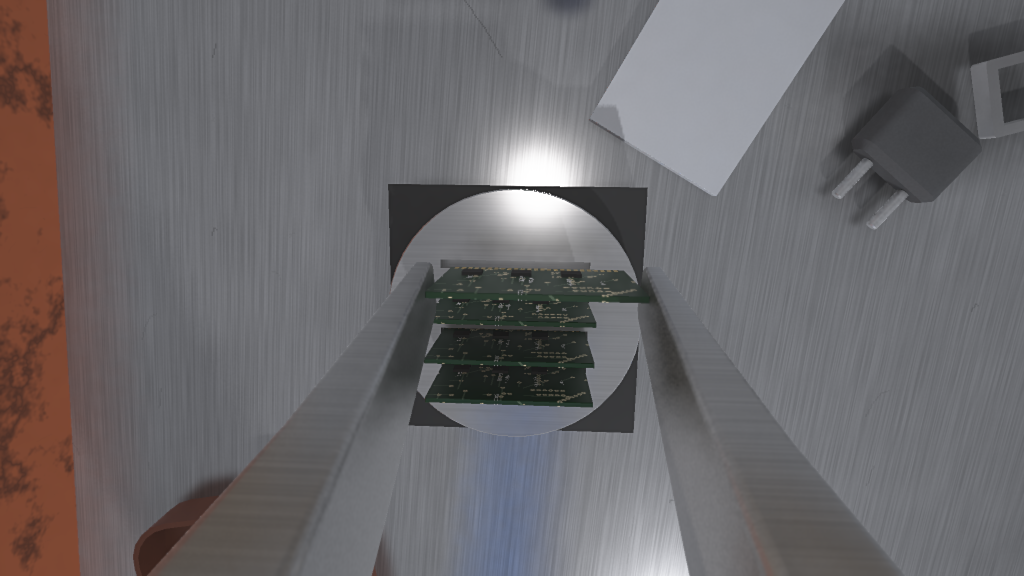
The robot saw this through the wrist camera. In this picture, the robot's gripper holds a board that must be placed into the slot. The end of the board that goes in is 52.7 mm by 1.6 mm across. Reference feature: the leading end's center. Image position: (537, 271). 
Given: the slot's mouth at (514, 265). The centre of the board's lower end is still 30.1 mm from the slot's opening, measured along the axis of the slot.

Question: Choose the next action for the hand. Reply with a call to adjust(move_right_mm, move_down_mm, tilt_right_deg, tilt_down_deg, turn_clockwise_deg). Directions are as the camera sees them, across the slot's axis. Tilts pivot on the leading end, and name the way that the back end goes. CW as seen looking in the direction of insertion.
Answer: adjust(-8.1, 2.6, 0, 0, 0)
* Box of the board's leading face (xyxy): [453, 266, 621, 275]
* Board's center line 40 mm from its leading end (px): (536, 296)
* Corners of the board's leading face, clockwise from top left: (453, 266), (621, 270), (621, 275), (453, 271)
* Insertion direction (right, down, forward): [0.05, -0.18, 0.98]
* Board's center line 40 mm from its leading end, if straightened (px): (536, 296)
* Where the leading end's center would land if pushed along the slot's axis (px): (537, 258)
